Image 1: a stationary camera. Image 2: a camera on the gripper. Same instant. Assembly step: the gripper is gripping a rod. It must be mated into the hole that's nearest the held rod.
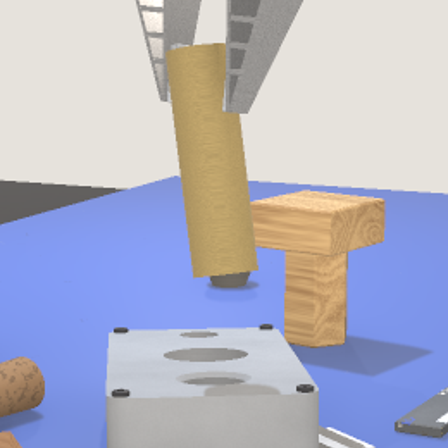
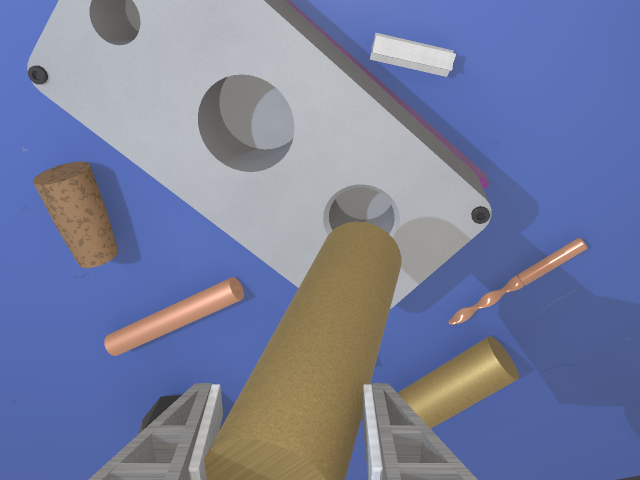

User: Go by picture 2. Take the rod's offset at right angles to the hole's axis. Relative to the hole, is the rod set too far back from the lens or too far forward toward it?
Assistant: Too far forward toward the lens, 6 mm.
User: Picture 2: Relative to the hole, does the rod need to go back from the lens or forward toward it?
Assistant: Back from the lens, 6 mm.
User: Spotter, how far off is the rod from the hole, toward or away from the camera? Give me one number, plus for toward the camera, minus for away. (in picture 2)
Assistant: +6 mm
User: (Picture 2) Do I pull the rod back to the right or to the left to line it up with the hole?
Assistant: left
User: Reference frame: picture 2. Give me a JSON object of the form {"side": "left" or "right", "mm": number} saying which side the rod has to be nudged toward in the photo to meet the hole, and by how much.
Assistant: {"side": "left", "mm": 1}
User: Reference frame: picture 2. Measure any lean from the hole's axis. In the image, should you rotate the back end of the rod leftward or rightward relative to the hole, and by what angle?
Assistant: Rightward, 8°
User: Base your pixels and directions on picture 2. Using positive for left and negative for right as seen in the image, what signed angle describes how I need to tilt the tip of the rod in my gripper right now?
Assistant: 8°
